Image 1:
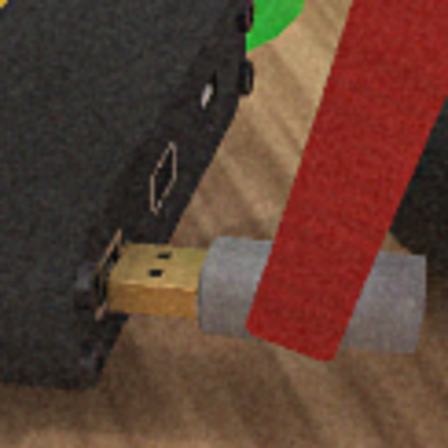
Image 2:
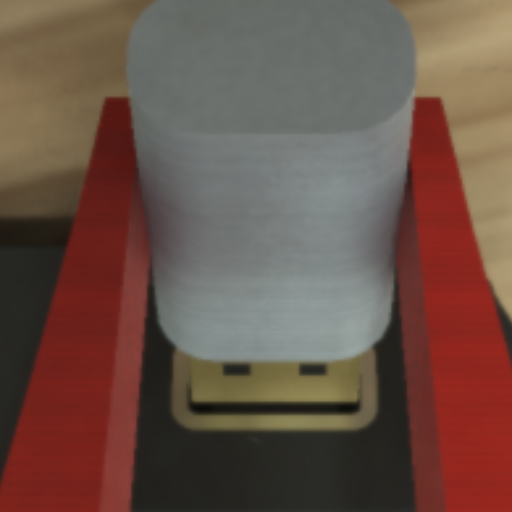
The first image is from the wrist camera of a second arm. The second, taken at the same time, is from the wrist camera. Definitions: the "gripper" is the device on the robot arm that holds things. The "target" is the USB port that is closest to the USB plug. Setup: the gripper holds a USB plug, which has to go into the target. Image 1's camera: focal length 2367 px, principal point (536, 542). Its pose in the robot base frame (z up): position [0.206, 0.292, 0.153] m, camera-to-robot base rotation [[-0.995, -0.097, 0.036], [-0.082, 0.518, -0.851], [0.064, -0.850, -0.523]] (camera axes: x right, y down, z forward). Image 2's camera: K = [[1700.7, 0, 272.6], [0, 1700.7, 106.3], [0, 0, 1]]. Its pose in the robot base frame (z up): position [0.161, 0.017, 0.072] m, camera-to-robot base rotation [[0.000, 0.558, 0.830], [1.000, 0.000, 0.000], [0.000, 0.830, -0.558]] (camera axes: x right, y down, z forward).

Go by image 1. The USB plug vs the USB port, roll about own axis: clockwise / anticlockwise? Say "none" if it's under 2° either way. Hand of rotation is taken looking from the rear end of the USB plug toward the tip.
none

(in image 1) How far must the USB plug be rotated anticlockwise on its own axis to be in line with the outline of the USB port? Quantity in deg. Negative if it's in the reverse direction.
0

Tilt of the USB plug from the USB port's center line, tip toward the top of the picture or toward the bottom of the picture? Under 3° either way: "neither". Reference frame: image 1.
neither

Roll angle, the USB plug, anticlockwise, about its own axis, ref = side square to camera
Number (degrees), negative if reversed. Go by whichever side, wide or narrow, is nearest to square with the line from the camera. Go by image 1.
26

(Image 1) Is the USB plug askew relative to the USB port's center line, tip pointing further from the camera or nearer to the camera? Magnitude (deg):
0°
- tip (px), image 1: (116, 276)
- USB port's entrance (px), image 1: (108, 274)
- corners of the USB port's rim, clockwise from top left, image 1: (119, 237), (120, 272), (97, 313), (96, 277)
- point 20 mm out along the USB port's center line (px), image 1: (261, 289)
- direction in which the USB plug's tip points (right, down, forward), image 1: [-0.99, -0.10, 0.03]
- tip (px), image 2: (275, 375)
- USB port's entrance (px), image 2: (274, 382)
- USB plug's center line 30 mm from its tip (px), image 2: (272, 153)
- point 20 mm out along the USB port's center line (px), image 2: (274, 248)
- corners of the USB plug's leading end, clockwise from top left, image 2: (193, 347), (356, 346), (358, 403), (192, 403)
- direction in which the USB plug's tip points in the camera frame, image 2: [0.01, 0.56, 0.83]
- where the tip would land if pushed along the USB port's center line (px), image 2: (275, 381)
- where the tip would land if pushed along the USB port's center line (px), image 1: (108, 275)
